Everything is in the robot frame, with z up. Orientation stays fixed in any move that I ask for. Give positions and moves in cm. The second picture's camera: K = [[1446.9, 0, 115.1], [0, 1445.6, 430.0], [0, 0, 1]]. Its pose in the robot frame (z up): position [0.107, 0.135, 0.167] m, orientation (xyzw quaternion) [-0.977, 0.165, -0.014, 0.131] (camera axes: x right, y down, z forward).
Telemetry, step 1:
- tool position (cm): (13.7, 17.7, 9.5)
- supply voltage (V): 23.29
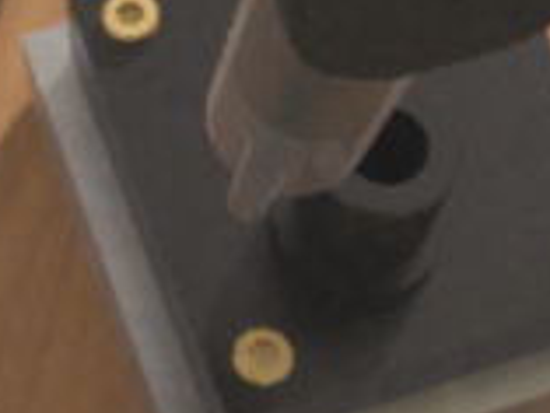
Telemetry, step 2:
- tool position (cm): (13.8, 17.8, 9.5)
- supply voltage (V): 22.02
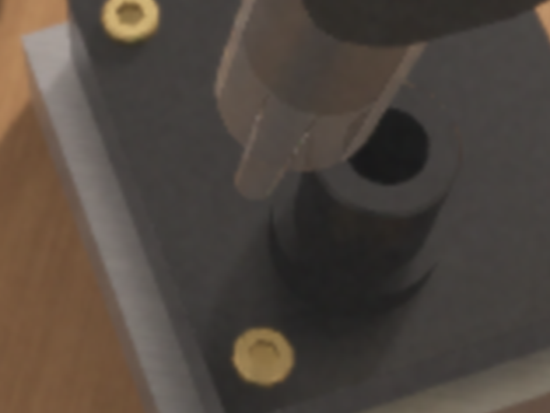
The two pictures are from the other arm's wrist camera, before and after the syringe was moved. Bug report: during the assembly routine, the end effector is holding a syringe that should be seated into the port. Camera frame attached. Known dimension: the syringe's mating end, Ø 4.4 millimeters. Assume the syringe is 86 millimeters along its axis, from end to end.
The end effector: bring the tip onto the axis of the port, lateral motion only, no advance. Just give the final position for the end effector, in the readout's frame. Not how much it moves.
(15.1, 17.8, 9.5)
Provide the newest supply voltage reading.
22.02 V
